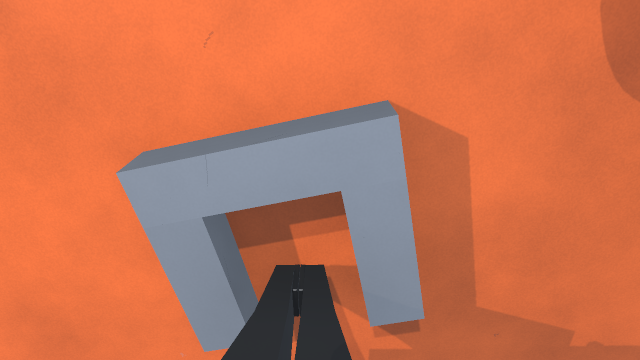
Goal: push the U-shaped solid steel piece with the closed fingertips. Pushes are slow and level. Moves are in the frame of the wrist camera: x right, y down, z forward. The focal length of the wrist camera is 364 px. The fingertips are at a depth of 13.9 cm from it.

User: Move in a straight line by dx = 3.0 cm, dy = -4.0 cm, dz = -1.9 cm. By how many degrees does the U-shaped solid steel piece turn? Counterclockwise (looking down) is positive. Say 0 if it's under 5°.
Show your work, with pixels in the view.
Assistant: The push goes from (300, 276) to (388, 169).
In the view, it goes mostly up.
The center of mass is at (283, 222).
The push's line passes right of the center of mass.
Pushing up, right of the center of mass, turns it counterclockwise.
Answer: 28
